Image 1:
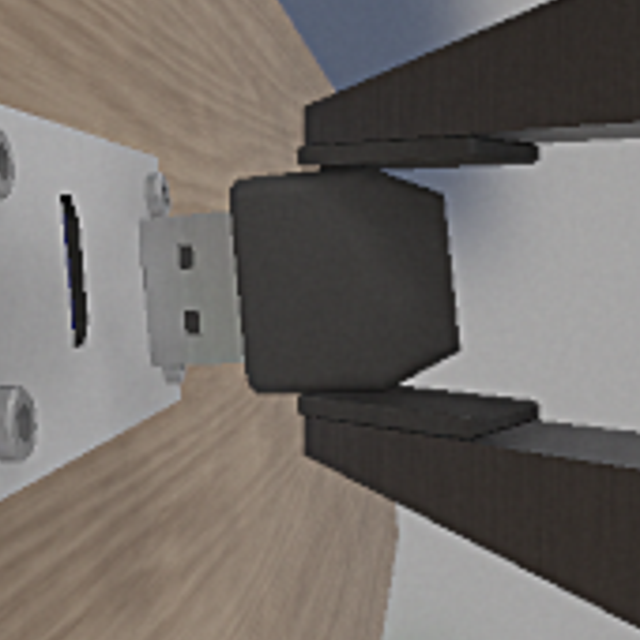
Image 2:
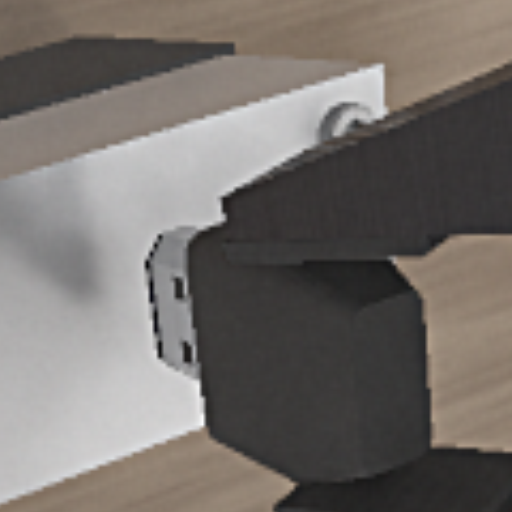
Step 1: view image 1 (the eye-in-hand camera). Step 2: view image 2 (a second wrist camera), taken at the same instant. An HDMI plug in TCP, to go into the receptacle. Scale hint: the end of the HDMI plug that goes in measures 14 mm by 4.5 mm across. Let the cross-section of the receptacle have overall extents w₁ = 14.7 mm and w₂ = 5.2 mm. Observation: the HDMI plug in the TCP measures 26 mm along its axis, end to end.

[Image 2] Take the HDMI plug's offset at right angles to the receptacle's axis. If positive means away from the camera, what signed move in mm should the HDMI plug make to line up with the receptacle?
+4.5 mm

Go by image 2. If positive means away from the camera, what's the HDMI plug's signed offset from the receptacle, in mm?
-4.5 mm

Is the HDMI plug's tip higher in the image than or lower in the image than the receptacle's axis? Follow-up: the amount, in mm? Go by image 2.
0.1 mm higher

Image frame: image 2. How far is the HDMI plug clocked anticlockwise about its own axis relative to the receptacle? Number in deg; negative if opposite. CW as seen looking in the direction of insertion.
0

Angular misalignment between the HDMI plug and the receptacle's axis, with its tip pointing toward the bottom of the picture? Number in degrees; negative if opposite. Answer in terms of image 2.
0
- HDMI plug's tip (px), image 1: (149, 291)
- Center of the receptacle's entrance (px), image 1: (75, 270)
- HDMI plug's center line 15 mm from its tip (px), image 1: (314, 280)
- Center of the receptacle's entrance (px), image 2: (173, 302)
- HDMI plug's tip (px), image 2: (175, 302)
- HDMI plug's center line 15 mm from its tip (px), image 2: (287, 344)
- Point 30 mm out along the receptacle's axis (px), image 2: (411, 394)
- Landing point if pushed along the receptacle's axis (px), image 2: (138, 288)
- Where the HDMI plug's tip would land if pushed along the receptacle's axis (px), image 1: (89, 296)

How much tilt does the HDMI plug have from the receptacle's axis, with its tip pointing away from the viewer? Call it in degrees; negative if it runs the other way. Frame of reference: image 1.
0
